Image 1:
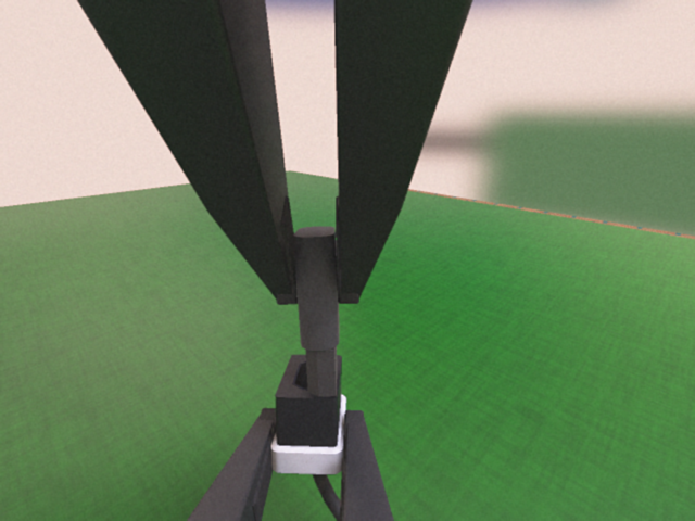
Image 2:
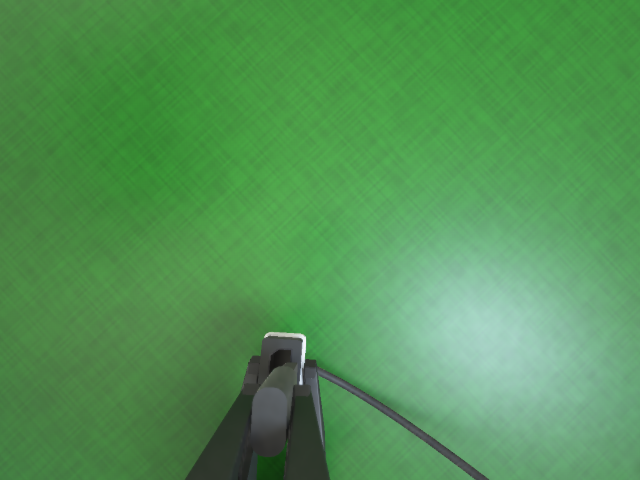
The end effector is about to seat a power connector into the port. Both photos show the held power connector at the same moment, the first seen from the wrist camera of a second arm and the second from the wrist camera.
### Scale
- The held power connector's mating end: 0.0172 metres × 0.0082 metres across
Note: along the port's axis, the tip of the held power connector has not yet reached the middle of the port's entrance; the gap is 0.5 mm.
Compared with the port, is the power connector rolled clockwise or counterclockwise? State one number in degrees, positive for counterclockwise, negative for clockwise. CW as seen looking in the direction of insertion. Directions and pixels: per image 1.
3

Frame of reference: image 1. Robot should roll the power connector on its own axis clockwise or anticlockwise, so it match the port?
clockwise

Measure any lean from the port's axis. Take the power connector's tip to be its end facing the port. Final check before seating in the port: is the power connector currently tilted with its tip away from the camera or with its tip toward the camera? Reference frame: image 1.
It is tilted with its tip 2° away from the camera.

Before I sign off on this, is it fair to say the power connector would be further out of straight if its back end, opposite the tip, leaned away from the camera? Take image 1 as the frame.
No

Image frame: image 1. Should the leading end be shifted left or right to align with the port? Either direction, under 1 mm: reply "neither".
Left

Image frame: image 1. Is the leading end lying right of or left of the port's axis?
Right

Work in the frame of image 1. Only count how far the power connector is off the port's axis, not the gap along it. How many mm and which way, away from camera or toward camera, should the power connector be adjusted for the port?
5.2 mm away from the camera.

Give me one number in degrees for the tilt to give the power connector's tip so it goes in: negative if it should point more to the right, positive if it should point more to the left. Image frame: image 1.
+3°

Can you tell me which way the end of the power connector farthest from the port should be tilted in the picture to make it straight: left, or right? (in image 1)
Right
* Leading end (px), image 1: (323, 380)
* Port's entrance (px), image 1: (311, 373)
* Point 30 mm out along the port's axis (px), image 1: (310, 282)
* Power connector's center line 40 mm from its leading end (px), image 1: (316, 252)
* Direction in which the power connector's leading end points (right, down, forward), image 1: [0.03, 0.97, 0.23]
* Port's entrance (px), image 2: (279, 370)
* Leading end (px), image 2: (287, 382)
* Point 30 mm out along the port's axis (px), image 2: (270, 385)
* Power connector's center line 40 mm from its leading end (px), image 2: (272, 414)
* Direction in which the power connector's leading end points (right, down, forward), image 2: [0.02, 0.18, 0.98]
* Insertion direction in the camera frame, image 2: [-0.02, 0.22, 0.98]
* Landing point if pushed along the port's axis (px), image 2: (287, 382)
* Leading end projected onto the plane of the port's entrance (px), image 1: (323, 381)

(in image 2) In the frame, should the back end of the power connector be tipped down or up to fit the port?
up

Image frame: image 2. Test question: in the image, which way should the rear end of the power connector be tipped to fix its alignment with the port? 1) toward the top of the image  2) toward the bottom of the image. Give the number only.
1

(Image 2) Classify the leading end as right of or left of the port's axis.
Right

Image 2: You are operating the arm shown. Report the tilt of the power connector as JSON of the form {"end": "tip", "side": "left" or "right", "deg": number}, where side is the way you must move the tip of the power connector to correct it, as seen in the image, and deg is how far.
{"end": "tip", "side": "left", "deg": 2}

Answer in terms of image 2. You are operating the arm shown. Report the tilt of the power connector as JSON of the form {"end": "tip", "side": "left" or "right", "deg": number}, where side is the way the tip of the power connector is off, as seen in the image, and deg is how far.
{"end": "tip", "side": "right", "deg": 2}
